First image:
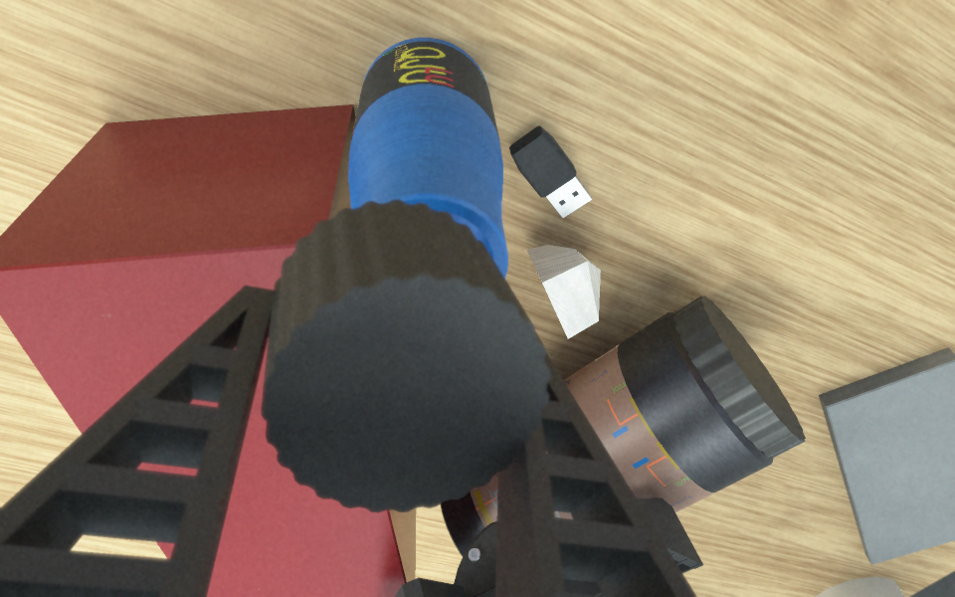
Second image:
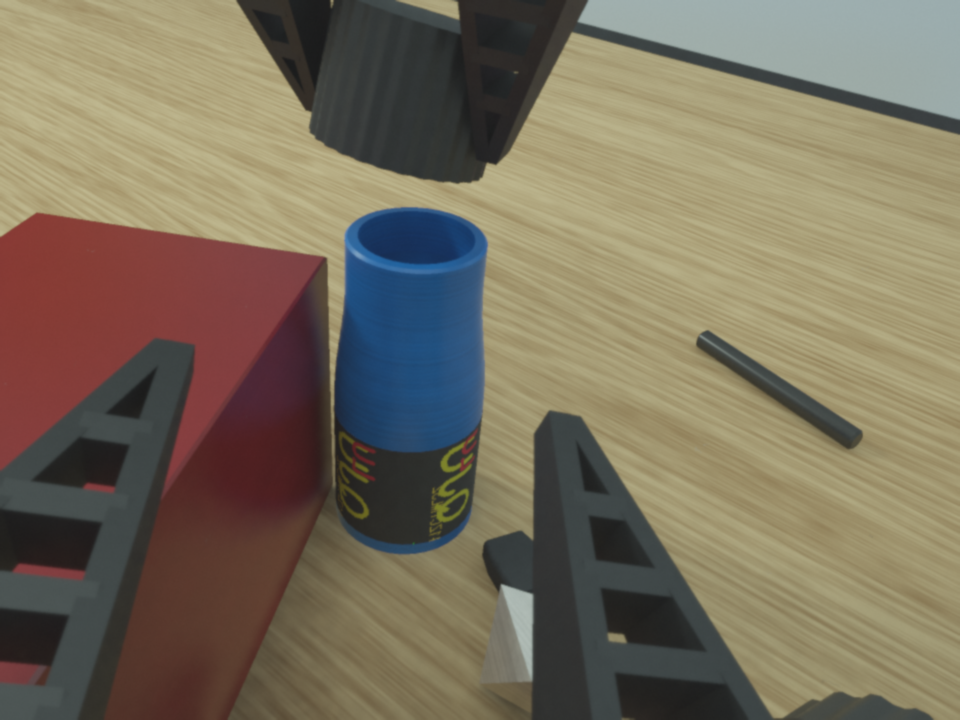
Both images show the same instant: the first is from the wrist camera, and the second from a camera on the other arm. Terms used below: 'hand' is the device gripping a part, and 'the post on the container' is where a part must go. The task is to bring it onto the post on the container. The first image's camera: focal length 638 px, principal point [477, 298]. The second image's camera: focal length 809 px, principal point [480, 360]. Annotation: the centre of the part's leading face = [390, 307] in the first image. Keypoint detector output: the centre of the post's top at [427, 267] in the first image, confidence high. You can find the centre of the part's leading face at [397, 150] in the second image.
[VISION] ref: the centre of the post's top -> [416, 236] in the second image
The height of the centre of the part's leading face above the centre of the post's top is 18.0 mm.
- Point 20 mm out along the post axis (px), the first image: [428, 332]
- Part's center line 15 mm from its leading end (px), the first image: [400, 351]
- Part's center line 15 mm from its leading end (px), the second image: [413, 84]
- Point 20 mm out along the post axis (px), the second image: [420, 153]
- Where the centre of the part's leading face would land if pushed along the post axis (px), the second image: [395, 223]
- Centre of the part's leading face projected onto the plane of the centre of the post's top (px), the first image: [393, 250]
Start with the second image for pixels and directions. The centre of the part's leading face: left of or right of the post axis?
Left
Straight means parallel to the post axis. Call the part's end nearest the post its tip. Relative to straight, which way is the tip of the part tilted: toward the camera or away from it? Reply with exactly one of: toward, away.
toward
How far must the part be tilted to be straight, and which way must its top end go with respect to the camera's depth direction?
8 degrees, top end toward the camera
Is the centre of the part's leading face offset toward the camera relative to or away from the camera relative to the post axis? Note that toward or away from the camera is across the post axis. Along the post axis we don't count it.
Away
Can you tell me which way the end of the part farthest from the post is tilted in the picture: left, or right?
Right
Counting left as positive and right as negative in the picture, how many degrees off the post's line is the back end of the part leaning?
-12°
